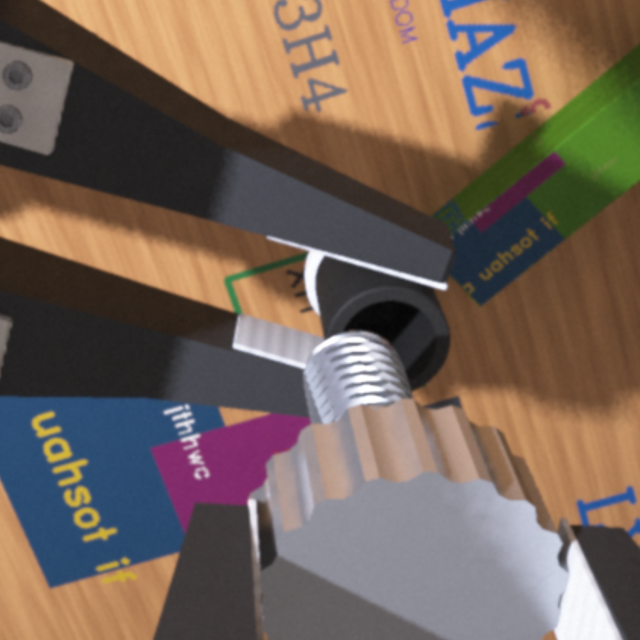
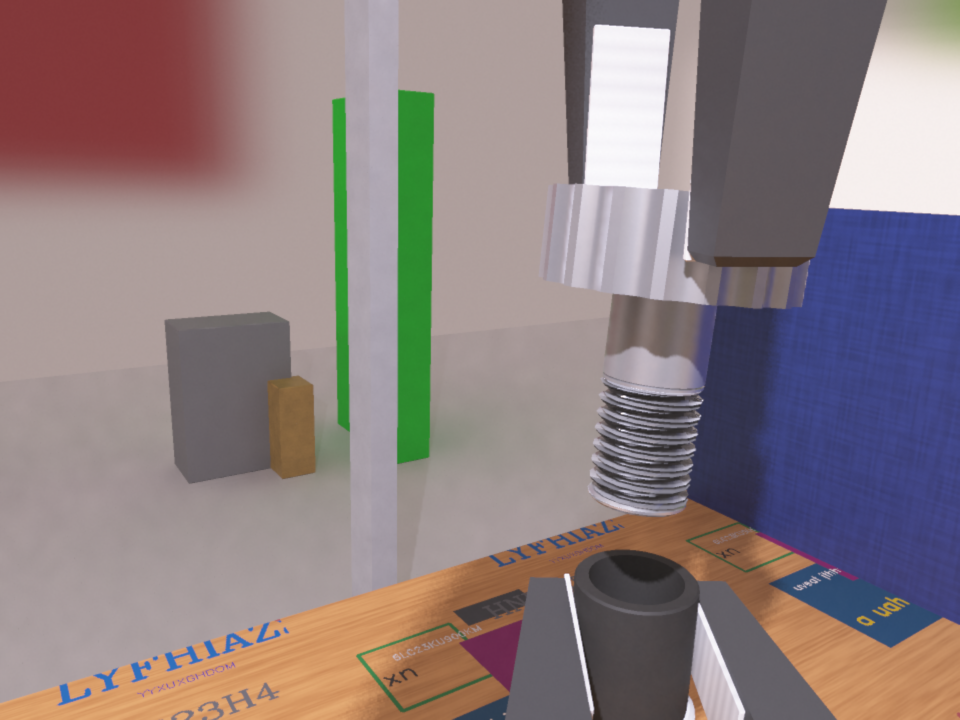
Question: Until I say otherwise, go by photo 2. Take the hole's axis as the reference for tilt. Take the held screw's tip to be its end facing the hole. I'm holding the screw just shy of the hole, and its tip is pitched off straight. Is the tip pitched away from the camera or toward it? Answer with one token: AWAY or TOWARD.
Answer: TOWARD
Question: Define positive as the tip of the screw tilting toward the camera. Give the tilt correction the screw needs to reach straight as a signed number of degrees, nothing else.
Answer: -4
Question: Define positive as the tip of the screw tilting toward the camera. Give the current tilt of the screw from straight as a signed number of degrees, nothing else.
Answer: 4
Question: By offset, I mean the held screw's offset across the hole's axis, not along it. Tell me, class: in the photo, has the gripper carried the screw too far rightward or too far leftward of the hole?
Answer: It has carried it too far leftward.
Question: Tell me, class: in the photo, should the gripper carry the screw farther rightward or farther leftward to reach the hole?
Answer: It should carry it farther rightward.
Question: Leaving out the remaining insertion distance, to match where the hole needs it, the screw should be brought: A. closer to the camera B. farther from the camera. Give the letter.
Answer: B
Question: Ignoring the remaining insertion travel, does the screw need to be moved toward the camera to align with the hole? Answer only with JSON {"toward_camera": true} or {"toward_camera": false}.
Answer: {"toward_camera": false}
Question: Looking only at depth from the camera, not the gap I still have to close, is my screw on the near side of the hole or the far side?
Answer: It's on the near side.
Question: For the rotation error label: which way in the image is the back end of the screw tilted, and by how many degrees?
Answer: Right, 3°
